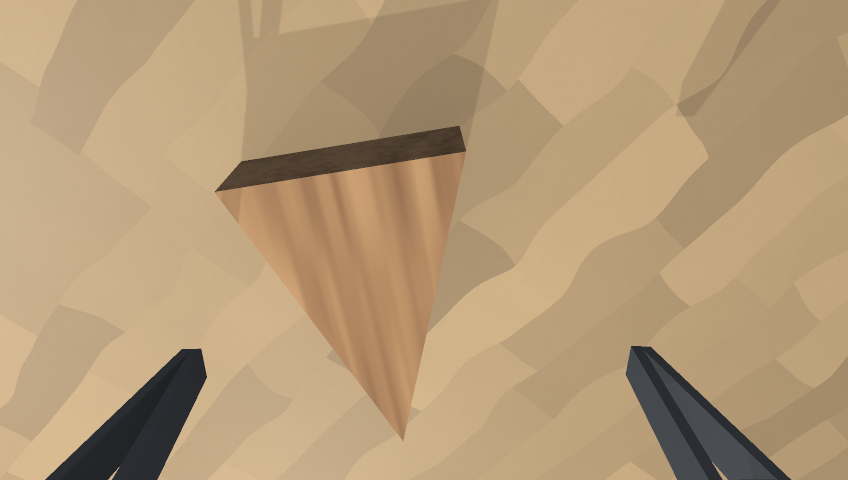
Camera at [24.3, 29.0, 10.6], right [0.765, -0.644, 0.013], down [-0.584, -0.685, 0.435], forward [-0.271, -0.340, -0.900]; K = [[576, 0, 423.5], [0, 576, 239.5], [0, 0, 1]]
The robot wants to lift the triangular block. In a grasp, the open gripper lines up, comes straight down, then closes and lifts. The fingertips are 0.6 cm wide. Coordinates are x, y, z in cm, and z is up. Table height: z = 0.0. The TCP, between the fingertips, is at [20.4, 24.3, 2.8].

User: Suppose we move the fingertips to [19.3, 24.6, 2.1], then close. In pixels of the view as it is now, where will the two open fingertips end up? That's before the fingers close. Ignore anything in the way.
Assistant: [163, 362] and [554, 359]

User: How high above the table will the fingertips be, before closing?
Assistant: 2.1 cm

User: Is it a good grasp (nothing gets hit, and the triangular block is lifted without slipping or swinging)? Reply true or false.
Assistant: false

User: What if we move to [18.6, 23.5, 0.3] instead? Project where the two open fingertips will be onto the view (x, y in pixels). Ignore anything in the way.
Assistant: [217, 358] and [540, 356]

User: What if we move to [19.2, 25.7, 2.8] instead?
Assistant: [88, 351] and [519, 348]
